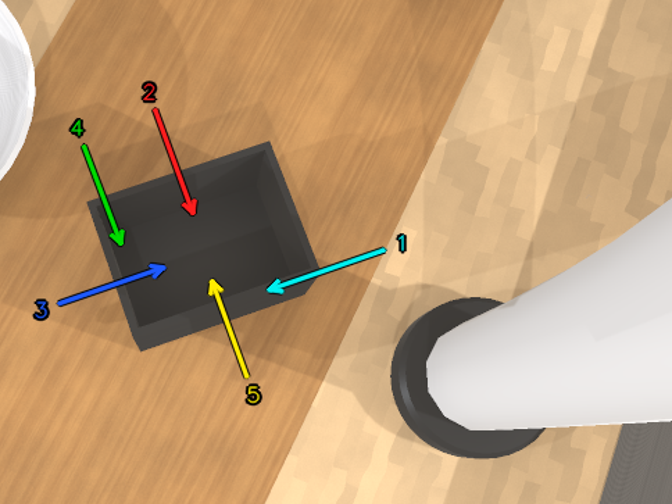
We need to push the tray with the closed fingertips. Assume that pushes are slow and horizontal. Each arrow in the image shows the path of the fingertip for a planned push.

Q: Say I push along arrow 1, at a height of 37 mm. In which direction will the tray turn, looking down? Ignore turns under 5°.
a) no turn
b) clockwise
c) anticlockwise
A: b
